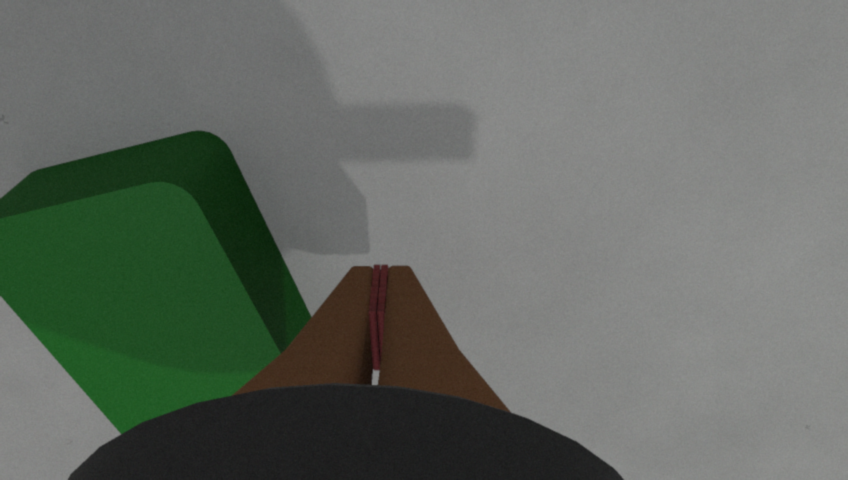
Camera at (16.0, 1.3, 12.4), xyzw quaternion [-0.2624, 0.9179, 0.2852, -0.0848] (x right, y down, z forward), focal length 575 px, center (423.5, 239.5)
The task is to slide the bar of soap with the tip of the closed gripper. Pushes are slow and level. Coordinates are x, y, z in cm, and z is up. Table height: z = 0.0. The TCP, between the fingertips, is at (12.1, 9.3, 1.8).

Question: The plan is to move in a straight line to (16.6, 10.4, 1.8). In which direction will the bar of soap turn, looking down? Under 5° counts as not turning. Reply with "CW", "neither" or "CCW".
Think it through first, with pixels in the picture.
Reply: The push goes from (382, 292) to (182, 243).
In the picture, it goes mostly left.
The center of mass is at (179, 313). Projected to the push's height, it's at (171, 329).
The push's line passes above the center of mass.
Pushing left, above the center of mass, turns it counterclockwise.
Answer: CCW
